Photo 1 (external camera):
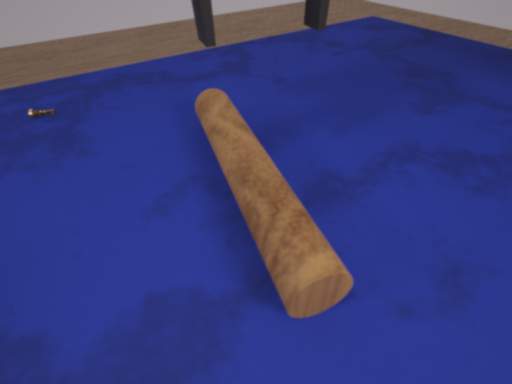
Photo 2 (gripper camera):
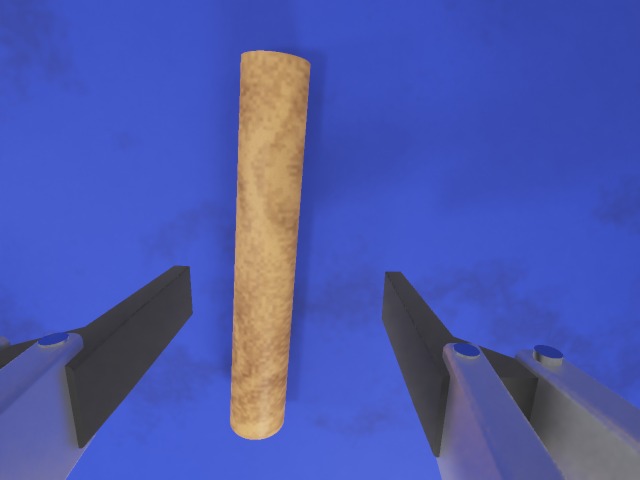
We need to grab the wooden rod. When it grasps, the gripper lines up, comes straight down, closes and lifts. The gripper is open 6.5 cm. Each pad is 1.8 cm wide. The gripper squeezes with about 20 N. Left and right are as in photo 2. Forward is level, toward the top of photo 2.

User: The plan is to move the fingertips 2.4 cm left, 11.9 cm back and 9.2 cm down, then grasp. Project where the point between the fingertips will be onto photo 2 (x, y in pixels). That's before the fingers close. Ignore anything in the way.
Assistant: [268, 402]

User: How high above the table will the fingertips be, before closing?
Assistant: 0.8 cm

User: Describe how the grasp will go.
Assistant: It's held firmly, and lifts cleanly.
